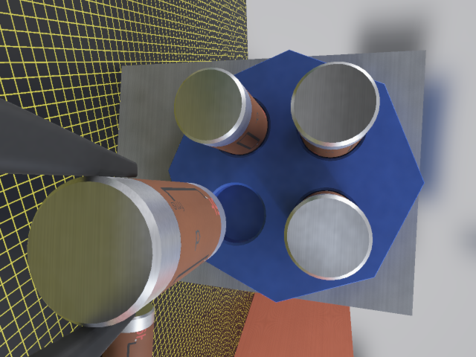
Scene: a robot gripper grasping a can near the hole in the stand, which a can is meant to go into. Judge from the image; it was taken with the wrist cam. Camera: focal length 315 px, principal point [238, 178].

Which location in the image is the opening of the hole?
[234, 214]
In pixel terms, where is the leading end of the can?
[187, 223]
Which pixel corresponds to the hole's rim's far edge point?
[208, 222]
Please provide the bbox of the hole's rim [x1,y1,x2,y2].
[207, 184, 263, 243]
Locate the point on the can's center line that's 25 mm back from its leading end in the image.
[171, 227]
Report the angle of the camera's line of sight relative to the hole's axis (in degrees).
17
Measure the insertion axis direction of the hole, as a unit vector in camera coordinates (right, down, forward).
[0.26, 0.01, 0.96]
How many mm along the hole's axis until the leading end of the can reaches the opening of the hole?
Unclear at this size: roughly 65 to 94 mm. A closer look would help.
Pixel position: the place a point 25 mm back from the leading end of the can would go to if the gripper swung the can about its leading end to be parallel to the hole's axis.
[167, 229]
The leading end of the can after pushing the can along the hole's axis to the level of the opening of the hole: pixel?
[229, 210]
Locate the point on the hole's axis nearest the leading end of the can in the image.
[194, 227]
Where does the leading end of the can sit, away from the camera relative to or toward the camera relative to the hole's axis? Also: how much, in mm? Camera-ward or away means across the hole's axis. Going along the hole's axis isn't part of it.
3.7 mm away
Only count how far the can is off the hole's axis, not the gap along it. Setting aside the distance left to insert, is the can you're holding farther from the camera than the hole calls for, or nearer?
Farther
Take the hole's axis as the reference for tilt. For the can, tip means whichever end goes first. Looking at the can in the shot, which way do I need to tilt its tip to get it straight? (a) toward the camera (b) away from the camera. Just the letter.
a
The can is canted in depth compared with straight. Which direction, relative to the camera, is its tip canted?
Away from the camera
